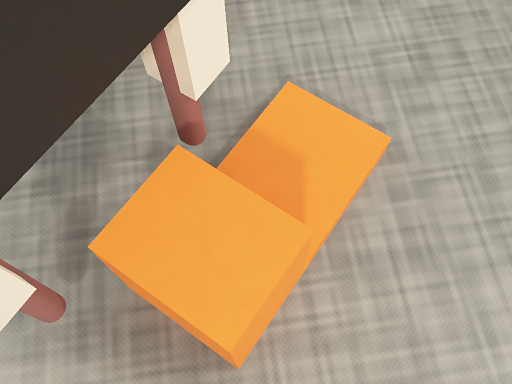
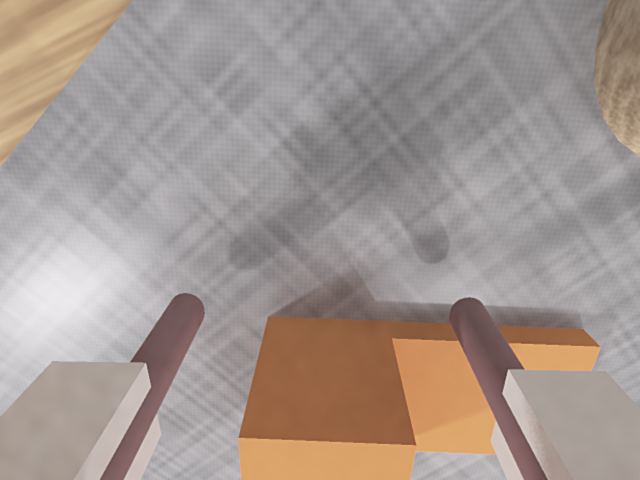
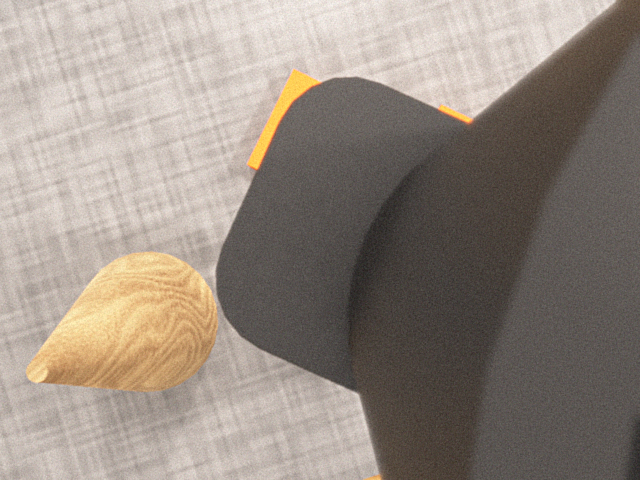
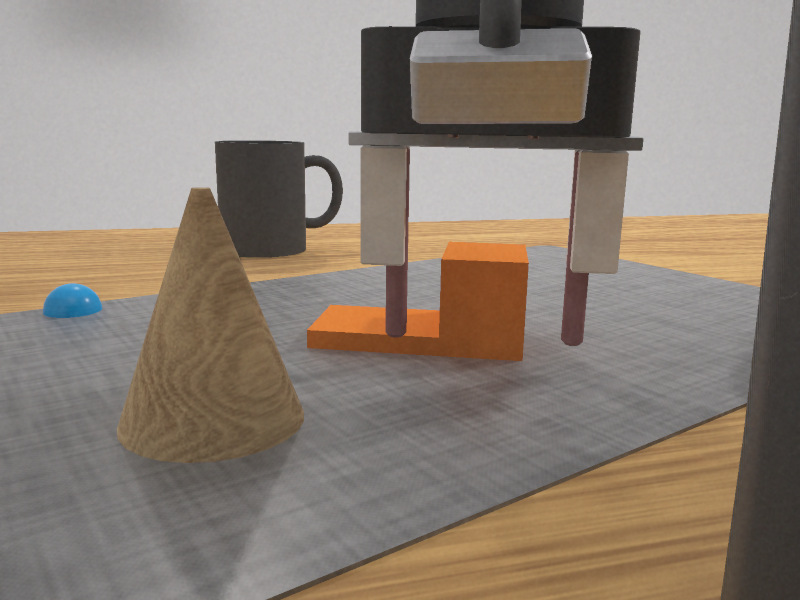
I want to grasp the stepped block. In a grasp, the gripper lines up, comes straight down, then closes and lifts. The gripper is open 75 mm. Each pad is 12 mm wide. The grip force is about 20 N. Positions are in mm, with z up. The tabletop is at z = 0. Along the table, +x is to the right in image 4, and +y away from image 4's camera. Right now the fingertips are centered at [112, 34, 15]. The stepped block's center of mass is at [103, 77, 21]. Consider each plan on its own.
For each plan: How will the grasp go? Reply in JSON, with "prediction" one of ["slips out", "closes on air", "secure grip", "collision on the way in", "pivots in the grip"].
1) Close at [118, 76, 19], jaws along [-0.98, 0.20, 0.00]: {"prediction": "secure grip"}
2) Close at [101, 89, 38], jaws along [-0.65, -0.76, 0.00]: {"prediction": "slips out"}
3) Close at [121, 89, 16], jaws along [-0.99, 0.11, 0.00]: {"prediction": "secure grip"}
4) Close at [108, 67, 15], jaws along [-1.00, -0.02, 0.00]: {"prediction": "secure grip"}
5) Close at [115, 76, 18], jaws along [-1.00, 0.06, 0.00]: {"prediction": "secure grip"}
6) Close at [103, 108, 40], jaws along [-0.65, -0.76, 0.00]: {"prediction": "slips out"}
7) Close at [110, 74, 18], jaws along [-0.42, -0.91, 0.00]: {"prediction": "secure grip"}
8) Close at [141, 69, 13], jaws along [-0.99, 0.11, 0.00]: {"prediction": "collision on the way in"}
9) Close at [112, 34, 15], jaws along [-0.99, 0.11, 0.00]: {"prediction": "closes on air"}
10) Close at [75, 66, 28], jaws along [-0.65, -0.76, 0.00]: {"prediction": "collision on the way in"}
